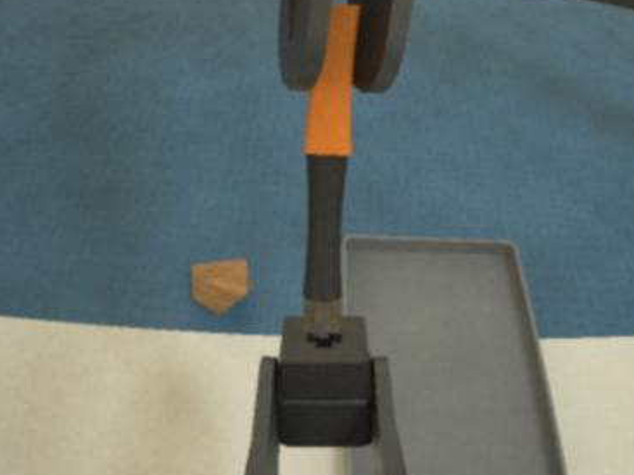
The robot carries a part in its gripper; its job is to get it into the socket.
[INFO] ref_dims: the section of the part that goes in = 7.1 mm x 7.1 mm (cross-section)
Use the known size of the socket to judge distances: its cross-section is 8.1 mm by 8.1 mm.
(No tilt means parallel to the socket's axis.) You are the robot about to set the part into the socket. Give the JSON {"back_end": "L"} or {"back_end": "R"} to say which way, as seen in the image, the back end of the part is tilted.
{"back_end": "R"}
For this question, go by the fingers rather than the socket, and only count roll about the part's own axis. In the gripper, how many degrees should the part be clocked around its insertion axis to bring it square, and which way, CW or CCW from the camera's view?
16° CCW
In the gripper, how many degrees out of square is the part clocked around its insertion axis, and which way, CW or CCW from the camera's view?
16° CW
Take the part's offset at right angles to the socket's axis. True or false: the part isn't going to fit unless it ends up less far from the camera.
False
